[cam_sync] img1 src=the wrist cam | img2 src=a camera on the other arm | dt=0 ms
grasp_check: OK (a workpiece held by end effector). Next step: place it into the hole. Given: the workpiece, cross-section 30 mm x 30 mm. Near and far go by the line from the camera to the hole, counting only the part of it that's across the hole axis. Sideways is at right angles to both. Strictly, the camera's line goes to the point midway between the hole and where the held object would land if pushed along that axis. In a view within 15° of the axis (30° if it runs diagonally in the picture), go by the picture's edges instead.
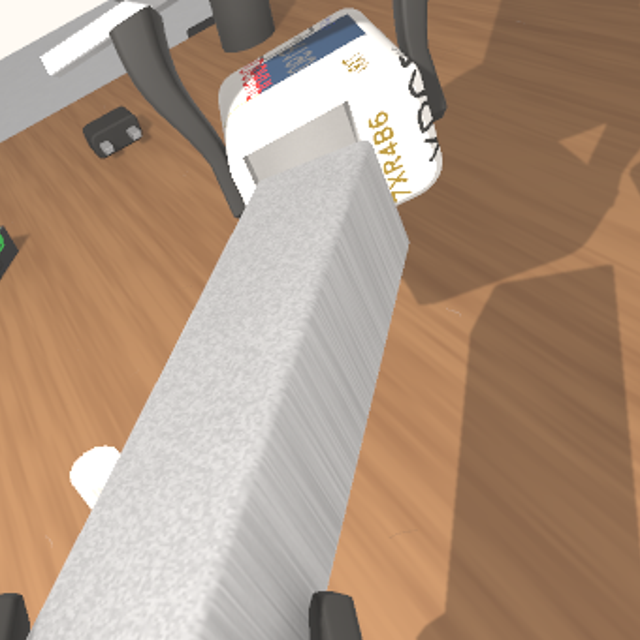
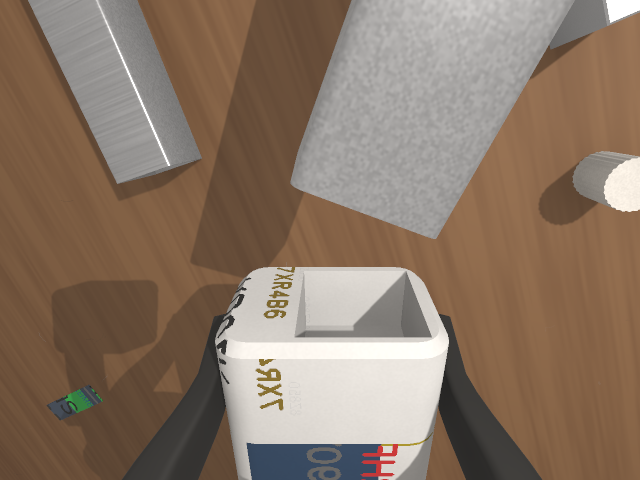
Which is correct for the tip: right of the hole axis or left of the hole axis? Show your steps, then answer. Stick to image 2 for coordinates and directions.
Tip at (359, 189), hole at (358, 299)
Gap along the axis ≈ 29.9 mm
Pushed straight in, it lands at (355, 304)
Its miss has a component of 2.7 px left
Scale that way ≈ 3.9 px/mm
Offset = 2.7 / 3.9 = 0.7 mm
Final answer: left
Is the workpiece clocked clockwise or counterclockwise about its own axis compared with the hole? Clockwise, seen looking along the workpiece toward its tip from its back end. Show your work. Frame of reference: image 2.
Across its tip, its midline runs from (294, 164) to (419, 212)
Matched to the hole, that would run from (294, 164) to (420, 213)
So it's rolled about 2° counterclockwise
Final answer: counterclockwise
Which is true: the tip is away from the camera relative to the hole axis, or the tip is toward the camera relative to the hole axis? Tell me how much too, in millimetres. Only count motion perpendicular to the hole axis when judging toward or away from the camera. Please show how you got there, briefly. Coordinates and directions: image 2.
Image 2: tip at (359, 189), hole at (358, 299)
Image 1: tip at (332, 215), hole at (313, 179)
Let g be the gap along the axis, d the offset away from image 2's camera, and s the offset to the right in image 2
s ≈ -0.7 mm
In image 2 it looks 23.7 mm out along the axis: 0.84 g + 0.55 d = 23.7
In image 1 it looks 9.7 mm out along the axis: 0.39 g + 0.92 d - 0.08 s = 9.7
Solving: g = 29.6 mm, d = -2.0 mm
Final answer: toward, 2.0 mm
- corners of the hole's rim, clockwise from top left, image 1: (242, 157), (347, 100), (382, 200), (284, 248)
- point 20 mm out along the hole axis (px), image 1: (325, 208)
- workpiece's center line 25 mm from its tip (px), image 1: (310, 275)
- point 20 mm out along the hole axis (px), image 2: (361, 227)
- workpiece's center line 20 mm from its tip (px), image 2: (400, 98)
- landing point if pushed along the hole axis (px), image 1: (313, 171)
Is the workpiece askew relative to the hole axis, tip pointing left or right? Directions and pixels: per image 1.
right
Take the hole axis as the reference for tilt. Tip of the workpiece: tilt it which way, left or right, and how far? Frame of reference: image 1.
22° to the left
